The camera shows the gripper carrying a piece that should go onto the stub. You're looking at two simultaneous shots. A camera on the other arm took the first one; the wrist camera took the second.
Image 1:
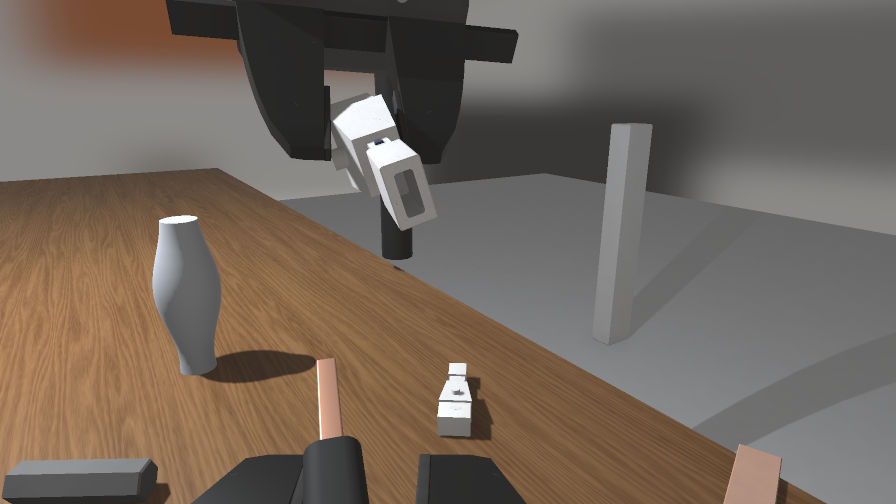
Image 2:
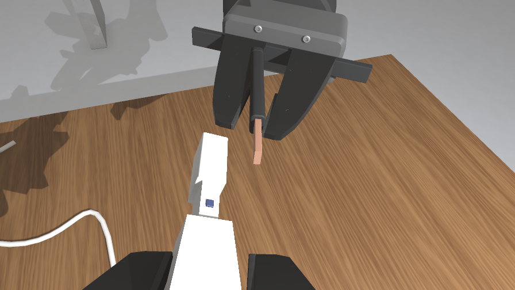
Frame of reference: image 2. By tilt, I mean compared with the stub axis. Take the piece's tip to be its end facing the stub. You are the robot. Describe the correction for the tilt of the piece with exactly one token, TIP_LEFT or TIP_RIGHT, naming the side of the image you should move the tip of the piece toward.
TIP_RIGHT
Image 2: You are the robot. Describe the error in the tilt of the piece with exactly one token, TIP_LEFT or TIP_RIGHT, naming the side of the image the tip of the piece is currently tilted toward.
TIP_LEFT
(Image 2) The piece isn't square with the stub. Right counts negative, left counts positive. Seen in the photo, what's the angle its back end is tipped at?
-2°
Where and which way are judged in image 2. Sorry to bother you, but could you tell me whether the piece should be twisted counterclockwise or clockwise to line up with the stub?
Counterclockwise
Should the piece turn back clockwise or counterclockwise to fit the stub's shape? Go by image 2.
counterclockwise
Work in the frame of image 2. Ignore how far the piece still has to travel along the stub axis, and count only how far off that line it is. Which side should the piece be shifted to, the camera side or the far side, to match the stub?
The far side, 28.1 mm.
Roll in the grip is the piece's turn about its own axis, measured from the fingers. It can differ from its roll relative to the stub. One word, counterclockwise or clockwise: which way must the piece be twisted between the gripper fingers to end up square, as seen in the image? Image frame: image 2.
counterclockwise
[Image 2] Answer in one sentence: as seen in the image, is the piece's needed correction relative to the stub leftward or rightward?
Its needed correction is rightward.
